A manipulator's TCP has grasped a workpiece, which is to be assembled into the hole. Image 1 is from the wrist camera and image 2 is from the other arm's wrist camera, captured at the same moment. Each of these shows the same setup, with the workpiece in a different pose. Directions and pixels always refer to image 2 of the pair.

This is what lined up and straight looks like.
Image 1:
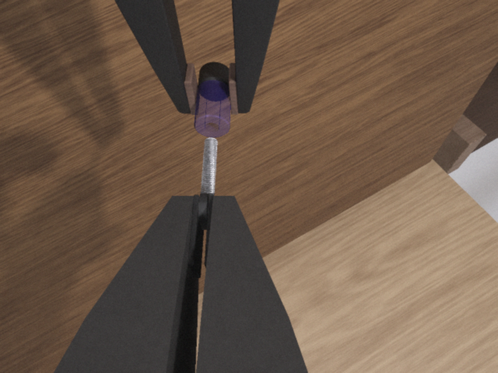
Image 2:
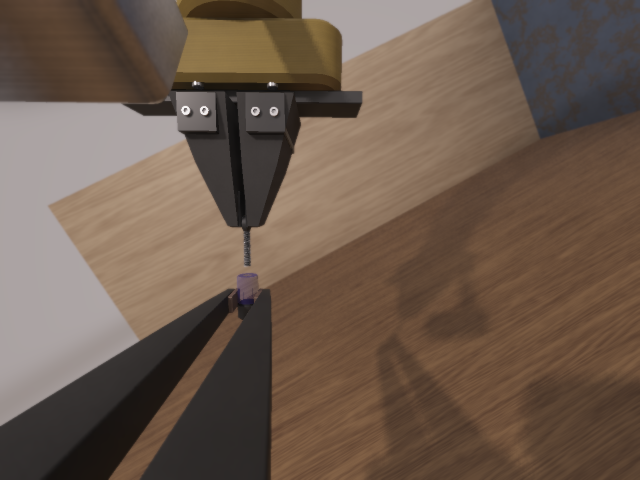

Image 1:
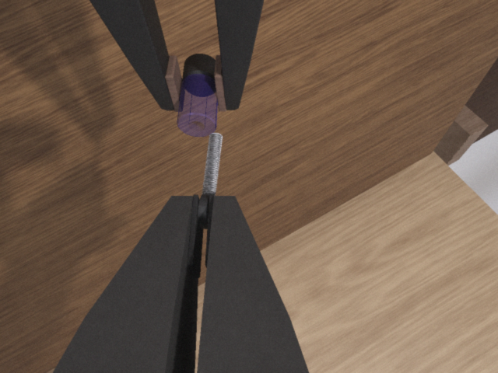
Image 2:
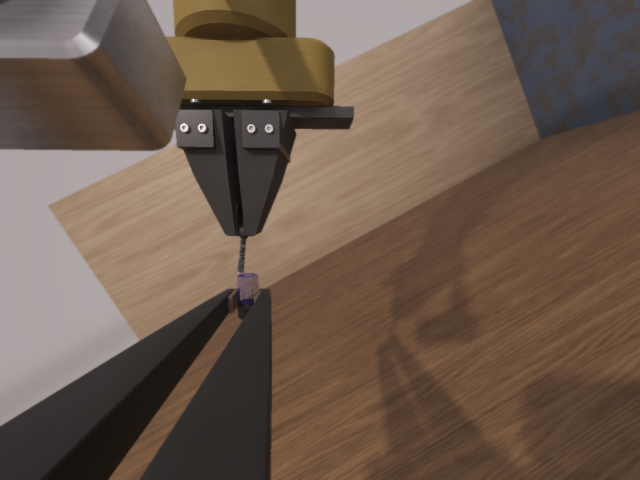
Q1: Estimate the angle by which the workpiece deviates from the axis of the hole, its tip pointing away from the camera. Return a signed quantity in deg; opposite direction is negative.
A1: -5
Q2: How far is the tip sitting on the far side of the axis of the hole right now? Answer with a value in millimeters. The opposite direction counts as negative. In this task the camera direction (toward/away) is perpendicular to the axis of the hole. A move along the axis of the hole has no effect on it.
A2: 5.3
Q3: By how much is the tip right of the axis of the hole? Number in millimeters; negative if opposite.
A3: -3.8
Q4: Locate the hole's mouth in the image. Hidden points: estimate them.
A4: (247, 275)

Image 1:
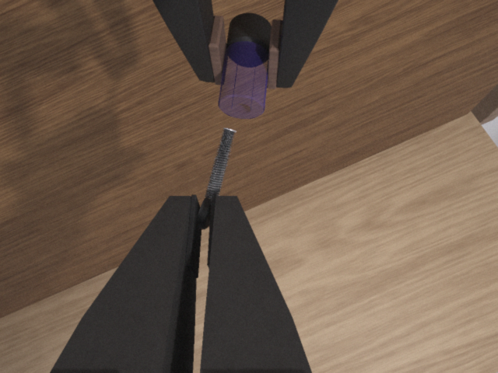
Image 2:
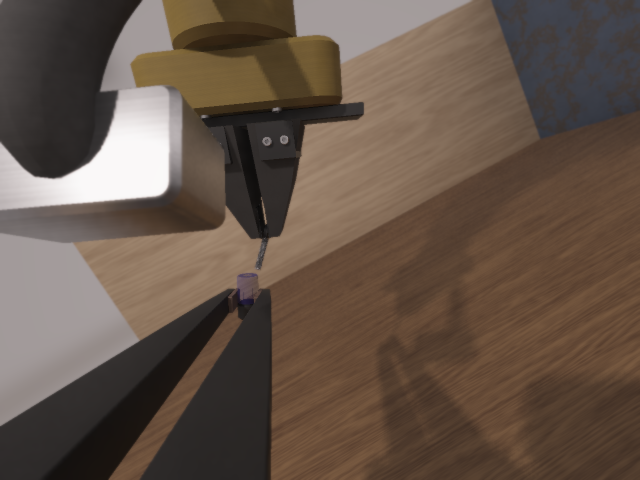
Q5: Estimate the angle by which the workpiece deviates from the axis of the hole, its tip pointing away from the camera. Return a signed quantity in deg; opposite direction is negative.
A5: -19
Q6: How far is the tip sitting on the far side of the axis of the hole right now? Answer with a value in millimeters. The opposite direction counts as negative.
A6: 8.0
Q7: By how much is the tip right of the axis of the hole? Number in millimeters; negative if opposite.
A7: 5.4
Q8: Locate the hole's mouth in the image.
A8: (247, 275)

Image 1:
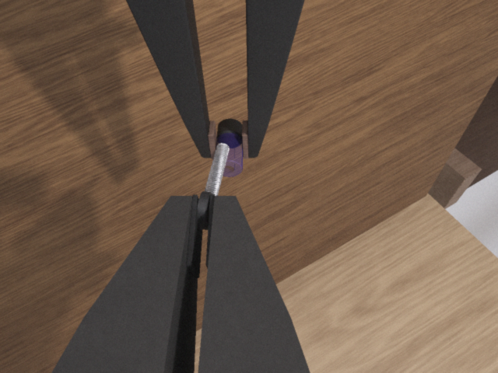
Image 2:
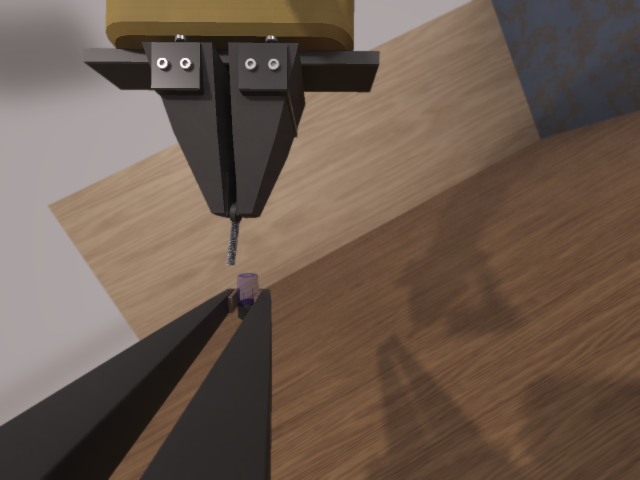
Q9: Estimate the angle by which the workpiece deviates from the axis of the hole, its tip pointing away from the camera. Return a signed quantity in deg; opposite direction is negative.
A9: 4
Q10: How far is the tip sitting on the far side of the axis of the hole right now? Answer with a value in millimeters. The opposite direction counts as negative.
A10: -25.3
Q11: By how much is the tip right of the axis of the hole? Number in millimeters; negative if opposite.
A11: -7.9
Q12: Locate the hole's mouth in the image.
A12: (247, 275)

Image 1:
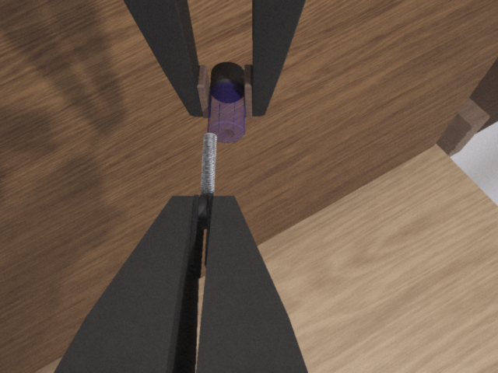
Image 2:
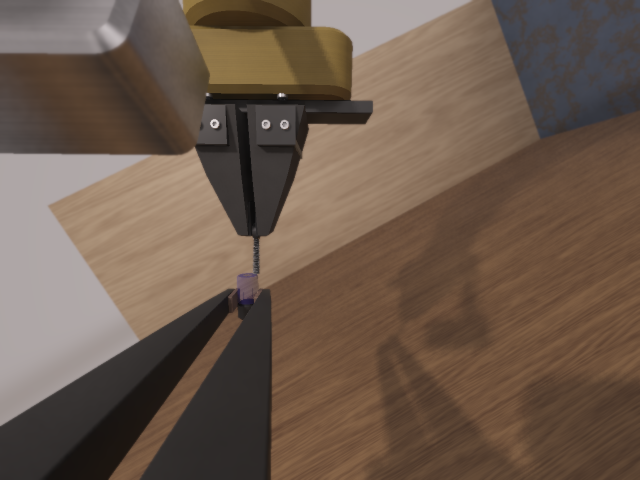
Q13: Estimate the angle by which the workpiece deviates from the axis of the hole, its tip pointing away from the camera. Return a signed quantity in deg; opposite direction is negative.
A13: -4
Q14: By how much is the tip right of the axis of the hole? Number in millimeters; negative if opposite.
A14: 4.6
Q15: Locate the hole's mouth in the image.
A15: (247, 275)
